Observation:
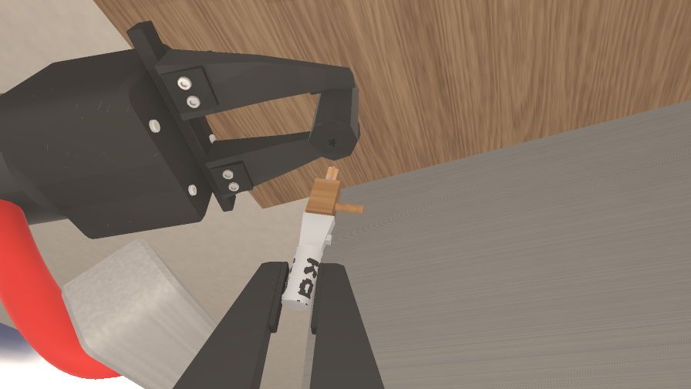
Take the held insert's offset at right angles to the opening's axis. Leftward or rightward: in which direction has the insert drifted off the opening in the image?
Rightward
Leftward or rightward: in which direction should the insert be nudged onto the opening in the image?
Leftward
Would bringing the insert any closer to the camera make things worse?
No
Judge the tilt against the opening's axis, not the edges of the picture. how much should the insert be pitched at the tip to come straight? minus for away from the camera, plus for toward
-7°
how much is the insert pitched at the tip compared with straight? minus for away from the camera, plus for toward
+7°
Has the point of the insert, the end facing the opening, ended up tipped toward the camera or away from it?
Toward the camera
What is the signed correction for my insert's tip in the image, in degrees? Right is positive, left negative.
-7°
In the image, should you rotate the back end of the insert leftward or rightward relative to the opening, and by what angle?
Rightward, 7°
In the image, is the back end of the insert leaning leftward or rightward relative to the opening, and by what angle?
Leftward, 7°
